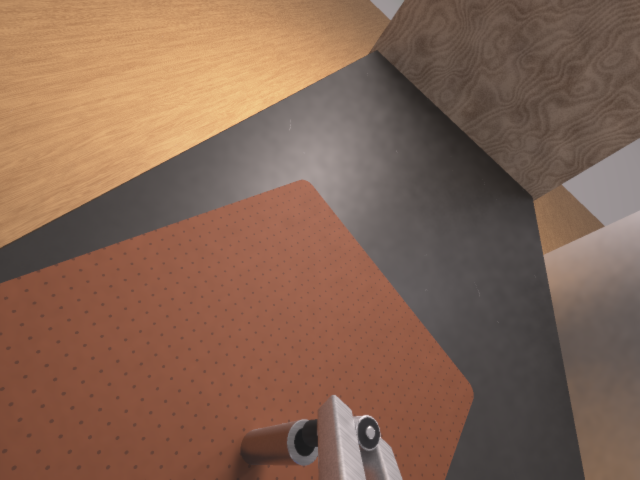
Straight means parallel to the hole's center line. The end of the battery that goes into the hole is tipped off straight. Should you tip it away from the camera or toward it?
toward
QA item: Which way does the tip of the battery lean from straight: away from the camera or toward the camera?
The tip leans 2.9° away from the camera.
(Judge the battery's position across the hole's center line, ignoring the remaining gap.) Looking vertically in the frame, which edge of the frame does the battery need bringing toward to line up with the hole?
The bottom edge
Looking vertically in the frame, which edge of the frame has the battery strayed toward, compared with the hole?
The top edge
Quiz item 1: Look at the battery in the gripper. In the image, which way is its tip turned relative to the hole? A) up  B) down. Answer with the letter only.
A
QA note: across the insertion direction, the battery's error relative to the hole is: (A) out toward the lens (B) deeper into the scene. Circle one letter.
B
